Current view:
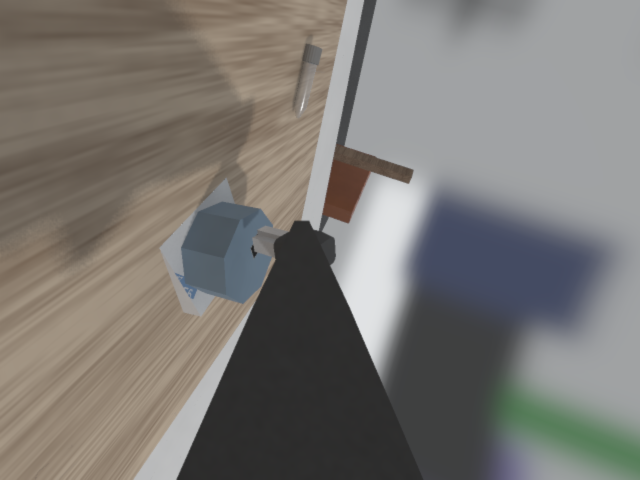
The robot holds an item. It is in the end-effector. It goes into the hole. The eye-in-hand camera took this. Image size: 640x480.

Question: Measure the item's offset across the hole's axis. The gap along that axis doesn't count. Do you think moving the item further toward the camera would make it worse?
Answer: Yes
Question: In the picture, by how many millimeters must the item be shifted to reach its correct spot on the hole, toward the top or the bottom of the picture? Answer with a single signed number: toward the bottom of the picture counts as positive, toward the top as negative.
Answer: +2.9 mm
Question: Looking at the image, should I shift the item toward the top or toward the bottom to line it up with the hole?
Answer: Shift it toward the bottom of the image.
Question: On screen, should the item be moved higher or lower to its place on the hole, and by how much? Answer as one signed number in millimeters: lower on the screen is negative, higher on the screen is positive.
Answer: -2.9 mm
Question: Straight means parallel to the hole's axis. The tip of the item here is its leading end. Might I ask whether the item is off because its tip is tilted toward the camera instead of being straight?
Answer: No
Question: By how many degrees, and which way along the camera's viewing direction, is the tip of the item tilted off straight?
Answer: 17° away from the camera
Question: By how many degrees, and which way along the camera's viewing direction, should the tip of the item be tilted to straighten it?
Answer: 17° toward the camera
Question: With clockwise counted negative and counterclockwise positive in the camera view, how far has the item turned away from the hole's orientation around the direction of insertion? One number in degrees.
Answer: -17°
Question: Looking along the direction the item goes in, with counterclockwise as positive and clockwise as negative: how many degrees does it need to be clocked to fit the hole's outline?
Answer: 17°
